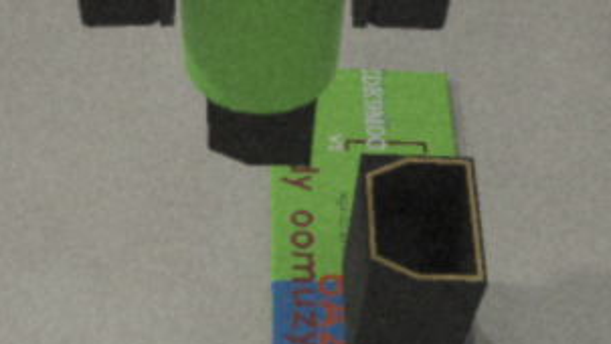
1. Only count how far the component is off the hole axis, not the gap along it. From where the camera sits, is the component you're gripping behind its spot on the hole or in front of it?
Behind
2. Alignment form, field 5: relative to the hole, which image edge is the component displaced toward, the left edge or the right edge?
Left edge
